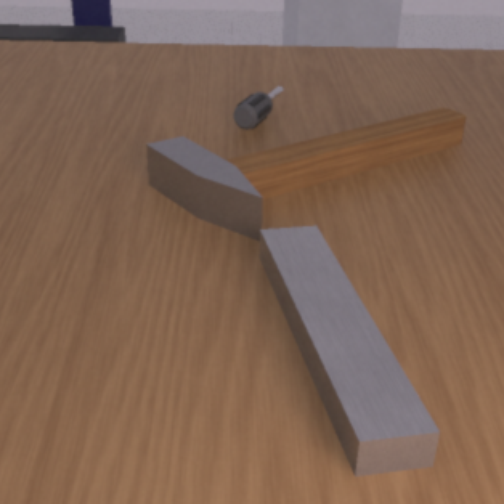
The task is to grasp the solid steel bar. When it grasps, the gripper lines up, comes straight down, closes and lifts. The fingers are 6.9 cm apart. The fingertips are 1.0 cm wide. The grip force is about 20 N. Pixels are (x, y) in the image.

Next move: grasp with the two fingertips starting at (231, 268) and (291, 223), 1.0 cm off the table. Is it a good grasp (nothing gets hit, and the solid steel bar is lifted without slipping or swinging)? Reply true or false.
false
